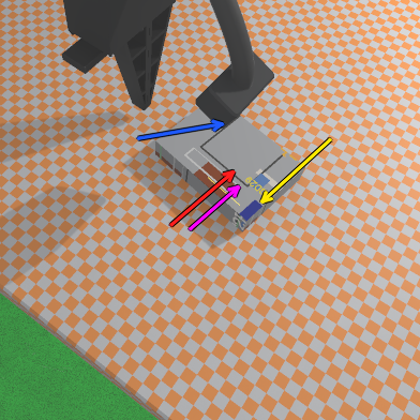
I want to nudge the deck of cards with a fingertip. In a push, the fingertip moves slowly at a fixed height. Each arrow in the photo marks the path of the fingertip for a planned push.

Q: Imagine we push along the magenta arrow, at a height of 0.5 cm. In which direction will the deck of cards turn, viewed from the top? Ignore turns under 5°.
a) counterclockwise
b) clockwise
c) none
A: a
